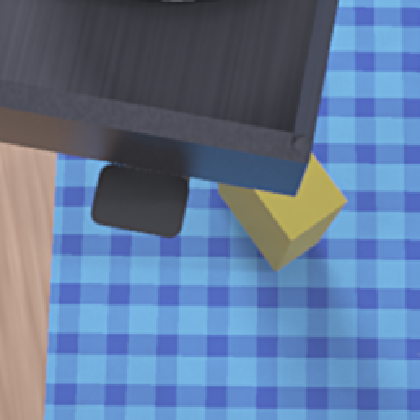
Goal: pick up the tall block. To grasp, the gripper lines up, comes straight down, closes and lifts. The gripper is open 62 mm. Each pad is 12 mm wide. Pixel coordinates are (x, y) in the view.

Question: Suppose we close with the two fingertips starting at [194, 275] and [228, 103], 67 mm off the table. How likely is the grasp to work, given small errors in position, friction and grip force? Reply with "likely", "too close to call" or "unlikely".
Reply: unlikely
